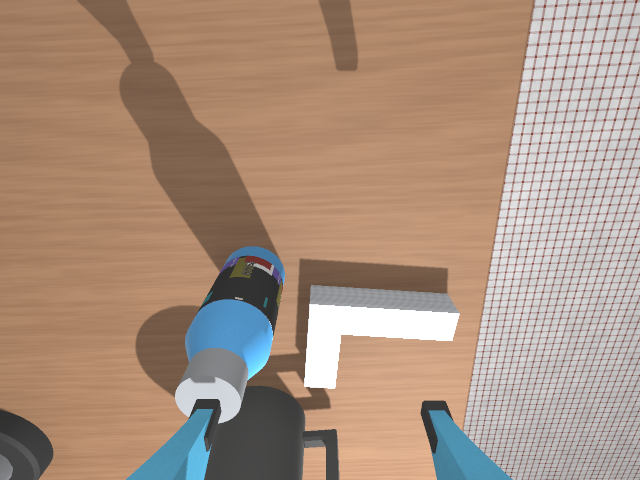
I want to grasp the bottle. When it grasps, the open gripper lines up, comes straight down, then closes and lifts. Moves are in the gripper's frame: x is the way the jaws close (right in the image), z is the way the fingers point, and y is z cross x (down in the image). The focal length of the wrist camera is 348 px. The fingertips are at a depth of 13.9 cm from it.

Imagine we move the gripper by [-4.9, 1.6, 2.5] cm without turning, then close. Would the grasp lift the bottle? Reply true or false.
true

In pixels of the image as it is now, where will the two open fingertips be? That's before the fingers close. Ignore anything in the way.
[138, 386] and [303, 387]

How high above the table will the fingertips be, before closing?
9.3 cm
